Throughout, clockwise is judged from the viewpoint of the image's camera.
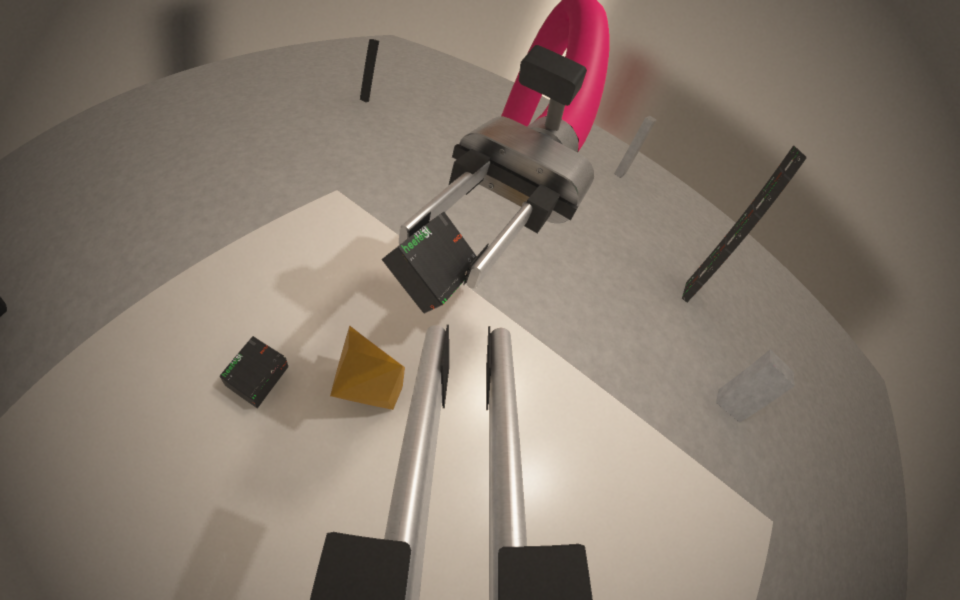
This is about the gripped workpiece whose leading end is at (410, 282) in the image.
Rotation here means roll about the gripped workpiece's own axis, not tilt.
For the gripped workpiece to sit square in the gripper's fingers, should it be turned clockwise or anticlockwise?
anticlockwise
